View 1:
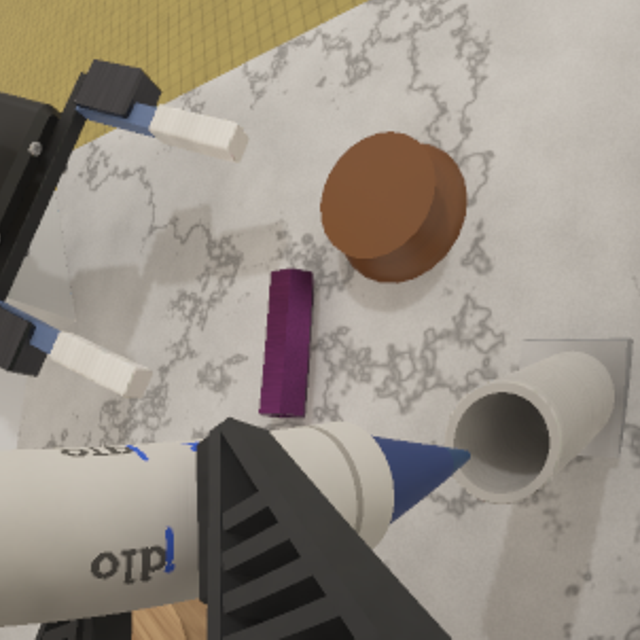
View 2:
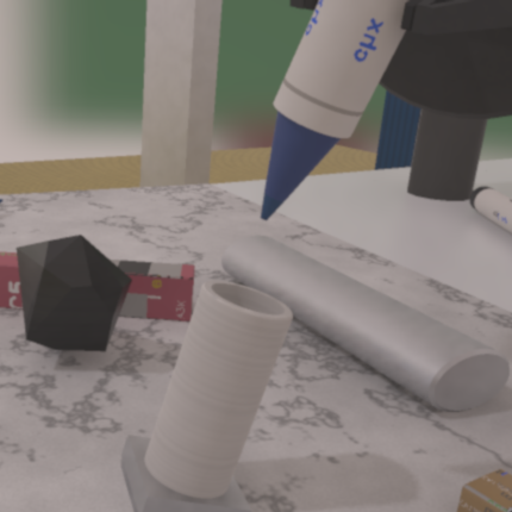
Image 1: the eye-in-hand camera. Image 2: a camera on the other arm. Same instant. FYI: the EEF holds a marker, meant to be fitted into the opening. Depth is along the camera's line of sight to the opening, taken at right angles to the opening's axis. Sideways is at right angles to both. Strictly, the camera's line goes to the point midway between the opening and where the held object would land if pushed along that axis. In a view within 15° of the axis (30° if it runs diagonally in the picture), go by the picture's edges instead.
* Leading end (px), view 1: (465, 455)
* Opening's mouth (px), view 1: (500, 443)
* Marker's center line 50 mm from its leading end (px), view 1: (151, 524)
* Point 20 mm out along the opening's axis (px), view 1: (452, 472)
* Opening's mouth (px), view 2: (248, 298)
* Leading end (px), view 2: (263, 218)
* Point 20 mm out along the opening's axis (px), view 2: (277, 216)
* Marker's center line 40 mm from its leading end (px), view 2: (347, 45)
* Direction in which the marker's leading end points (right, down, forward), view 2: [-0.32, 0.80, 0.50]
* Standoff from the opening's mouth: 18.7 mm
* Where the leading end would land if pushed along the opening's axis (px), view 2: (237, 294)
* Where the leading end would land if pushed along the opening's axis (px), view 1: (508, 431)

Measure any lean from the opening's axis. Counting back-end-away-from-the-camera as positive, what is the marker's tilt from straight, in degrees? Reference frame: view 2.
-13 degrees

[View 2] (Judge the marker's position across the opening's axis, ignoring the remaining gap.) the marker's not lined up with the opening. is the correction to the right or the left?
to the right

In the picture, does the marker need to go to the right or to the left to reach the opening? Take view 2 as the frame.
It needs to go to the right.

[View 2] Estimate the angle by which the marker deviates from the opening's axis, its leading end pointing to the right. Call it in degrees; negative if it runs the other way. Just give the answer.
-6

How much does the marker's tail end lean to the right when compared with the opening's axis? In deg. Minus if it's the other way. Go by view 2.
6

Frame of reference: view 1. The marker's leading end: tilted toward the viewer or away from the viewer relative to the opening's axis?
Toward

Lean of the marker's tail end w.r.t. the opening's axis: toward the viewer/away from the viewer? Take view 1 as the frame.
Away
